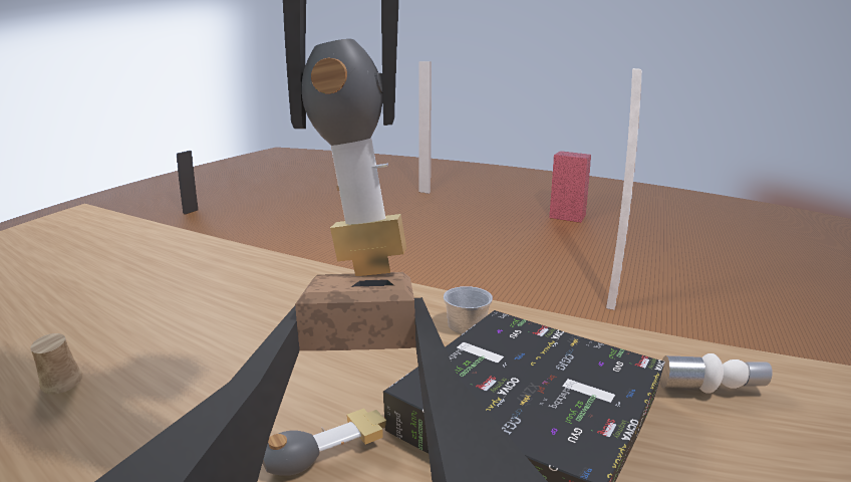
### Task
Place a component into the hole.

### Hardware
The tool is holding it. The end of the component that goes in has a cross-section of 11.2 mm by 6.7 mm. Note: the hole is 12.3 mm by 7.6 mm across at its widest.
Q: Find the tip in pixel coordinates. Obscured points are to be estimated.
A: (375, 270)
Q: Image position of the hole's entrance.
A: (373, 283)
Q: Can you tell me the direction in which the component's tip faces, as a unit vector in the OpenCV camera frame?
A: [0.15, 0.95, 0.29]
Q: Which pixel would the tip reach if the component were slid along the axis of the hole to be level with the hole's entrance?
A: (375, 274)
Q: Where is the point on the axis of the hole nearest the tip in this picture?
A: (373, 279)
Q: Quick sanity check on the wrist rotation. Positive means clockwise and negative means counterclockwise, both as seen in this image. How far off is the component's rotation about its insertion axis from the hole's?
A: 11°
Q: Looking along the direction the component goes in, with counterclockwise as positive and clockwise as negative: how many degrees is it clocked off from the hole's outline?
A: -11°
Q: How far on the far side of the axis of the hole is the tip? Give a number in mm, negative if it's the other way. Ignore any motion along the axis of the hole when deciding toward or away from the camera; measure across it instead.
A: 11
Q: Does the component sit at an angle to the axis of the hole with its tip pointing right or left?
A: right
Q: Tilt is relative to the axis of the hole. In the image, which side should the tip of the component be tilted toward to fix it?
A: Left
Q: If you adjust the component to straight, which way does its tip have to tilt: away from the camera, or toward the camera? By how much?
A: Toward the camera, 7 degrees
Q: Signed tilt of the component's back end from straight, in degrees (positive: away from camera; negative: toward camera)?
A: -7°
